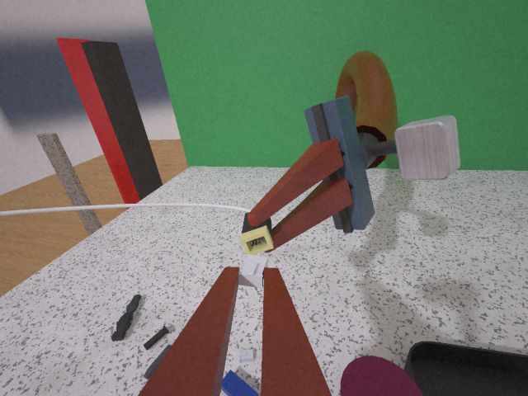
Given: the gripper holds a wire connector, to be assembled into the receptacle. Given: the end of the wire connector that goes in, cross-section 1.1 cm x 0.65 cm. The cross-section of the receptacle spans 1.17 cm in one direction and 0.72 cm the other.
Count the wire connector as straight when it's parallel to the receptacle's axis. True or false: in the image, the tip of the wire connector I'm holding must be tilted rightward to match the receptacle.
False
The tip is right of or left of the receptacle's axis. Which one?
right
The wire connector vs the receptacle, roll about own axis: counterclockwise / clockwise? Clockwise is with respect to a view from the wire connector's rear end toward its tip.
clockwise
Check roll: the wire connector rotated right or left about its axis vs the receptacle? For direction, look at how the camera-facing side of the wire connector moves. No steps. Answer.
right
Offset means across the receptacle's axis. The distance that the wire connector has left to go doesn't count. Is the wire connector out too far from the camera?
Yes
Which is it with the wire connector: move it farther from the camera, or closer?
Move it closer to the camera, 4.4 mm.
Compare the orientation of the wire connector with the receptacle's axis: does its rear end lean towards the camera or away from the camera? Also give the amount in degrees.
away, 6 degrees
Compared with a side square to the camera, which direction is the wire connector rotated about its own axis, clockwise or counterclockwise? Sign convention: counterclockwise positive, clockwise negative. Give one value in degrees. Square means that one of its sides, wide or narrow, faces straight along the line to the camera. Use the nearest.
17
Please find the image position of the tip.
(258, 260)
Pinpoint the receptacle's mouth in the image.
(256, 244)
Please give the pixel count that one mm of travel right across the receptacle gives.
1.7
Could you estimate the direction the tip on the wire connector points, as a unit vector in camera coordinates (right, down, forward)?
[0.22, -0.40, 0.89]
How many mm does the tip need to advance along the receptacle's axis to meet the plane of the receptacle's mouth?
10.1 mm
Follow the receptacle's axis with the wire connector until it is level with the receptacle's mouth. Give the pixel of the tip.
(258, 250)
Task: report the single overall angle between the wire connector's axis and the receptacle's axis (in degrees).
14 degrees
